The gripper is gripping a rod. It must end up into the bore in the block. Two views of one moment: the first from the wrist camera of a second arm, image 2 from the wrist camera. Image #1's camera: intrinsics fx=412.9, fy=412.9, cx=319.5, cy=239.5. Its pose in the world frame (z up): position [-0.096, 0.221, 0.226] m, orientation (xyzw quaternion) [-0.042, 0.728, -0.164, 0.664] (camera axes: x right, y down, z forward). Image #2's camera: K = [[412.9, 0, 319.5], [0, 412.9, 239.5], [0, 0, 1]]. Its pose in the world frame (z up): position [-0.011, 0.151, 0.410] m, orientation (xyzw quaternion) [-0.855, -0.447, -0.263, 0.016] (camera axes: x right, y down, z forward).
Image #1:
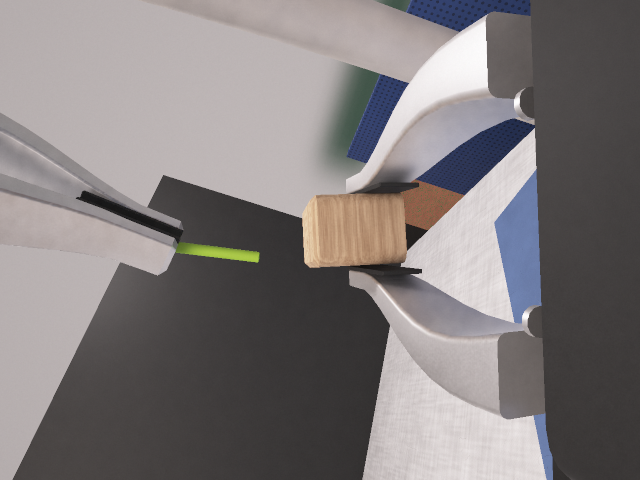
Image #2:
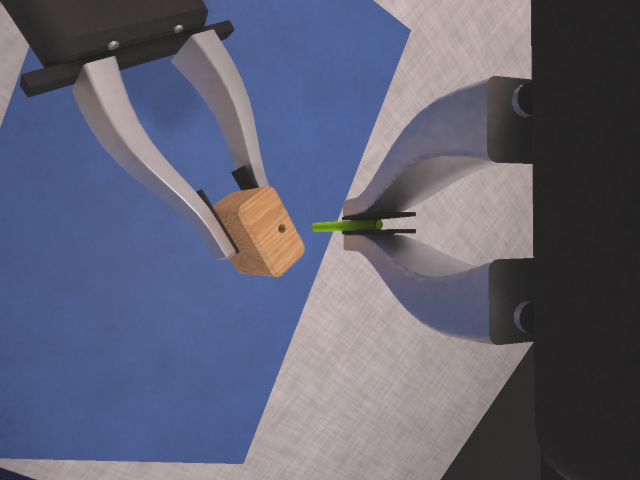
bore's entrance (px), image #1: [307, 245]
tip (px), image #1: [259, 257]
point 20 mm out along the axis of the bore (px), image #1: [256, 247]
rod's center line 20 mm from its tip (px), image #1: [207, 251]
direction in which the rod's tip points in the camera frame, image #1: [0.97, 0.13, 0.21]
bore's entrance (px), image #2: [282, 228]
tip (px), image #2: [315, 227]
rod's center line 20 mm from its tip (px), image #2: [339, 226]
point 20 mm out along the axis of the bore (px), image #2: [309, 227]
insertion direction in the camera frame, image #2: [-0.69, 0.01, 0.72]
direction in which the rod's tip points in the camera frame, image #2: [-0.54, 0.00, 0.84]
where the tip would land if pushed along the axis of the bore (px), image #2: [289, 228]
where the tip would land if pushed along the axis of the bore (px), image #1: [307, 255]

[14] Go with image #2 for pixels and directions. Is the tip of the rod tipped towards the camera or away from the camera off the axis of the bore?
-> away

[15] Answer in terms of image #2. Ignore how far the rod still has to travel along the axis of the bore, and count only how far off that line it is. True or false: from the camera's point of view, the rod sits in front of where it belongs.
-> False

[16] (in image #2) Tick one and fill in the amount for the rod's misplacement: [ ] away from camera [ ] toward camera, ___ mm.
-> Away from camera, 4.4 mm

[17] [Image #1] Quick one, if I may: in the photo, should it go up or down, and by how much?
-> Up, 3.8 mm

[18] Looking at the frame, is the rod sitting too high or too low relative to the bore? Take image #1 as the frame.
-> Too low
